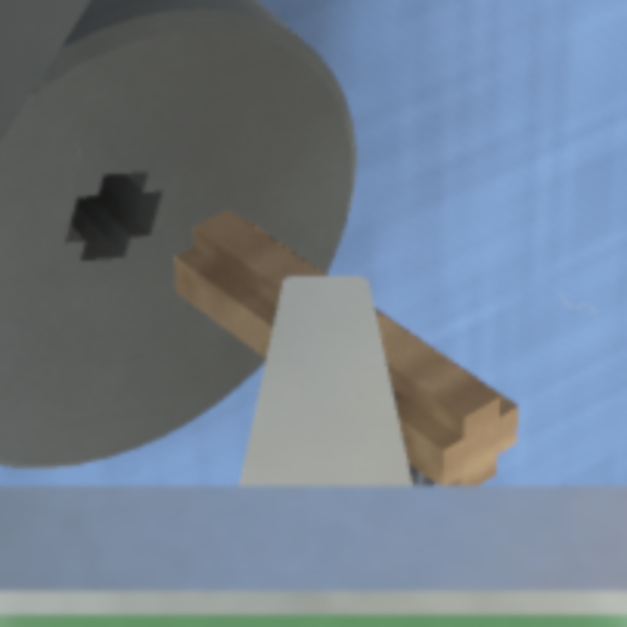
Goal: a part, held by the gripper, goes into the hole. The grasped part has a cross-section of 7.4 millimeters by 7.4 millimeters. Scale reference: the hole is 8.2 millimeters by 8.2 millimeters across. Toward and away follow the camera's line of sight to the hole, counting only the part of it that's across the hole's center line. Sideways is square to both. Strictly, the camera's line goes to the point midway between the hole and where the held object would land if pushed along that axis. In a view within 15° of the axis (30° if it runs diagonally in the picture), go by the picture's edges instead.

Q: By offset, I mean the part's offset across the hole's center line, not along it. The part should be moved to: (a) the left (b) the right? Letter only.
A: a

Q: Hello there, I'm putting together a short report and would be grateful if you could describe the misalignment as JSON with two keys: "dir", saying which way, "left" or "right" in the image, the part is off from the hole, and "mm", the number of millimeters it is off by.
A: {"dir": "right", "mm": 3}

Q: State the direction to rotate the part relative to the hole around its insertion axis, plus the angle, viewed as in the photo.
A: clockwise, 17°

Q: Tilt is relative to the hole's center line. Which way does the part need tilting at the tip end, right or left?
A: Right

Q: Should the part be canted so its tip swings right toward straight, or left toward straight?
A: Right

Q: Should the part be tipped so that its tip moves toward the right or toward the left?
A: Its tip should move toward the right.
